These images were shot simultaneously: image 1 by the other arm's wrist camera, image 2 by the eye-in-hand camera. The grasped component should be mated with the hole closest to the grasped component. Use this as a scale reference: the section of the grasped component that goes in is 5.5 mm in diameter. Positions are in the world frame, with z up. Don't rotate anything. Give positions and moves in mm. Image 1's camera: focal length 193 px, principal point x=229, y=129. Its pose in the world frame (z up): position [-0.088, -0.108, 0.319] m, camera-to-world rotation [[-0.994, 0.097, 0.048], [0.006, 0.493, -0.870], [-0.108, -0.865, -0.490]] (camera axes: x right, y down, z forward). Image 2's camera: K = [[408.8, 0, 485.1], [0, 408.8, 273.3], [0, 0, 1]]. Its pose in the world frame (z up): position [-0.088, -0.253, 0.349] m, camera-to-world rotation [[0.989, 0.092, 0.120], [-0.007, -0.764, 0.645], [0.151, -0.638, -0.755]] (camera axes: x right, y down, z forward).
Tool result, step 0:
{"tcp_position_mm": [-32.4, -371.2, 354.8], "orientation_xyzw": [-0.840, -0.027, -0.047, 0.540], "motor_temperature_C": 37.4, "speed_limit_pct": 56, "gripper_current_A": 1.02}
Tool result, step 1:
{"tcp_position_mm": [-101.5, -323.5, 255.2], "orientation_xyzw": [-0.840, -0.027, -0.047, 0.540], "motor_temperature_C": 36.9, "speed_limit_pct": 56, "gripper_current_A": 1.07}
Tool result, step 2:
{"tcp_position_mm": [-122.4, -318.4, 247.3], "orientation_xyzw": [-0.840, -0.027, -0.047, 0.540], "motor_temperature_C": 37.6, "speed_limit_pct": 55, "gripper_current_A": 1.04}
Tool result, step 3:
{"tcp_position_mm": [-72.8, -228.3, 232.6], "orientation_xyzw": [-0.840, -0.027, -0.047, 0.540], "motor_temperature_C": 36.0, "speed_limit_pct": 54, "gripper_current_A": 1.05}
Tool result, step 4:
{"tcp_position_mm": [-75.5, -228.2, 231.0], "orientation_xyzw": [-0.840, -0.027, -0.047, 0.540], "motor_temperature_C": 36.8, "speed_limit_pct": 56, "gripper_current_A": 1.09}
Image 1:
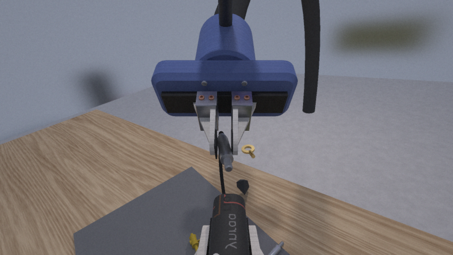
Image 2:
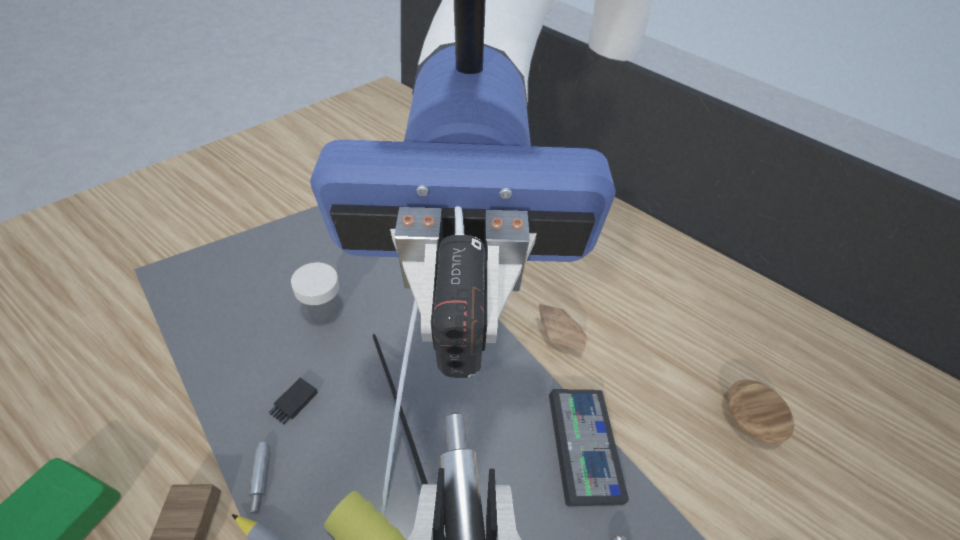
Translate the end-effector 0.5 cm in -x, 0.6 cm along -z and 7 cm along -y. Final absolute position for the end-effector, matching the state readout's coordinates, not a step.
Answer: [-80.5, -298.2, 225.0]
